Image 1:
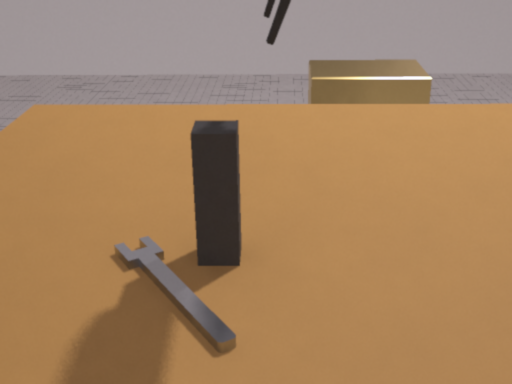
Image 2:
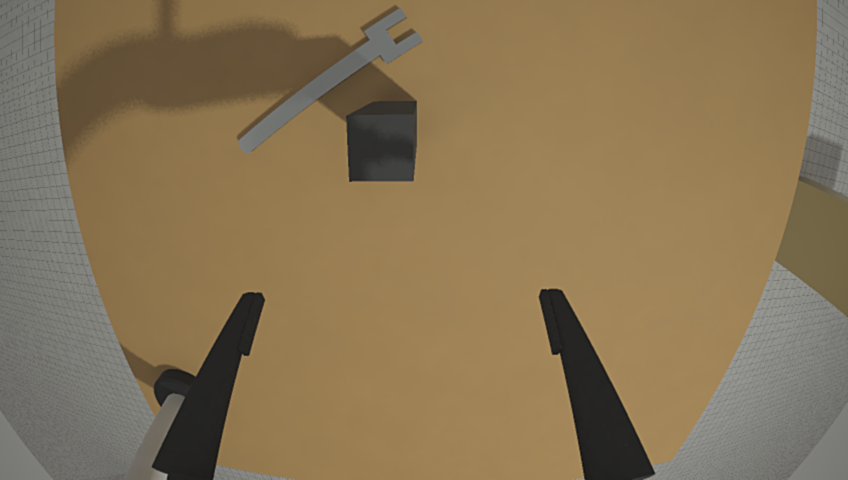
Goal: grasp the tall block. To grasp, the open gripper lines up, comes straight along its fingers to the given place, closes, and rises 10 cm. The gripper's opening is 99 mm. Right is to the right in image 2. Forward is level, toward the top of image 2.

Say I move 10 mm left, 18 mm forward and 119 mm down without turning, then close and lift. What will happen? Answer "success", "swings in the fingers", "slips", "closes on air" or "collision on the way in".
closes on air

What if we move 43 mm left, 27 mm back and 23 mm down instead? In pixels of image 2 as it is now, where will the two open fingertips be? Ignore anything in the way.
(210, 315) and (417, 320)

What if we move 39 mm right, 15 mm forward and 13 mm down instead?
(370, 242) and (627, 238)

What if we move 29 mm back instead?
(278, 356) and (528, 355)

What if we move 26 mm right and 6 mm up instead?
(327, 307) and (611, 299)
